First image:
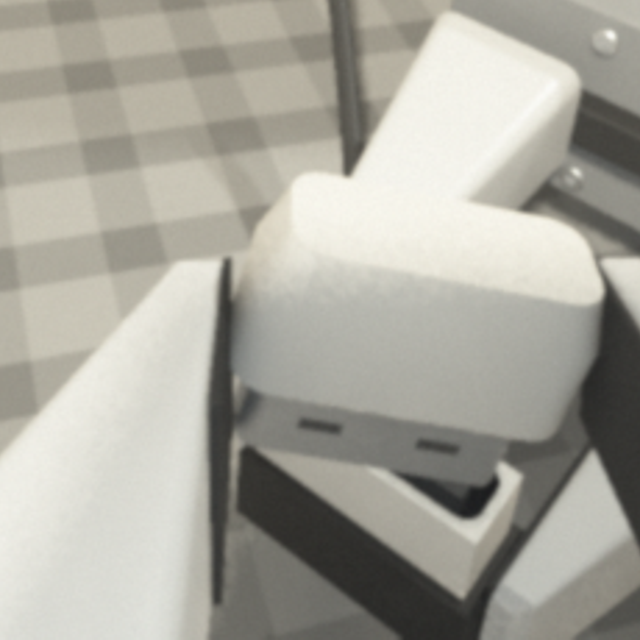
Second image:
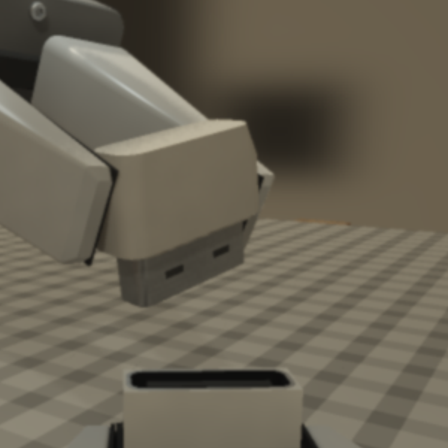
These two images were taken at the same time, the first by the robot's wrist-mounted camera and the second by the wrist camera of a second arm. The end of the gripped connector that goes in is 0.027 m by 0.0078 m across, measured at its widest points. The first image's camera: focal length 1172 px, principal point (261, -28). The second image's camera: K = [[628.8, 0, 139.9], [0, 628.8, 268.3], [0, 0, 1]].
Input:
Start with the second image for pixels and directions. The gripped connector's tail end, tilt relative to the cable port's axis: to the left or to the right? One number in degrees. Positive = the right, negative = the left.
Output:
-5

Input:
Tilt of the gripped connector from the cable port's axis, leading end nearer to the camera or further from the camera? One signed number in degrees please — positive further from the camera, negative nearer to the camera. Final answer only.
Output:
11

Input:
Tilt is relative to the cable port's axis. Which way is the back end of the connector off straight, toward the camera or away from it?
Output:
Toward the camera, by 11°.

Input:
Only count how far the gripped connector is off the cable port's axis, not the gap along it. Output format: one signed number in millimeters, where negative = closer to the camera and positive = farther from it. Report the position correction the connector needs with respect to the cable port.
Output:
-12

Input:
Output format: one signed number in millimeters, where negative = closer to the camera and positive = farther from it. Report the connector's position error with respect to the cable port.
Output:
12

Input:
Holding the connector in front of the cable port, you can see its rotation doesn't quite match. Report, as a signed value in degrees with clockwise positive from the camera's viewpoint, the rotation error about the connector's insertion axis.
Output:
-38 degrees

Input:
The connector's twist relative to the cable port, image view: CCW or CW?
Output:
CCW

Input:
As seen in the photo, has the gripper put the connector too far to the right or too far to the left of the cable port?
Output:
It has put it too far to the left.

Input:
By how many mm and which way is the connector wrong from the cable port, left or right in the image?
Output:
5 mm left
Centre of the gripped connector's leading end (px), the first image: (362, 435)
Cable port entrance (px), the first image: (386, 433)
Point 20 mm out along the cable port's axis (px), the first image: (405, 316)
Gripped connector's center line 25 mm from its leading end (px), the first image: (439, 253)
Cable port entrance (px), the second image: (209, 379)
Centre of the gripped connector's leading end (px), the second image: (185, 279)
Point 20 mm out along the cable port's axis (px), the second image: (211, 266)
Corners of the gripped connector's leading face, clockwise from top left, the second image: (116, 298), (219, 253), (249, 261), (144, 310)
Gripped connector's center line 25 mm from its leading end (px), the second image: (174, 147)
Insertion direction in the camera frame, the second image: [0.00, 0.98, 0.19]
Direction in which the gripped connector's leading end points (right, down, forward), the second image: [0.11, 0.92, 0.37]
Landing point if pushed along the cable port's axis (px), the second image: (184, 356)
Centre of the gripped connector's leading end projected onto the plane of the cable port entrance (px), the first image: (350, 522)
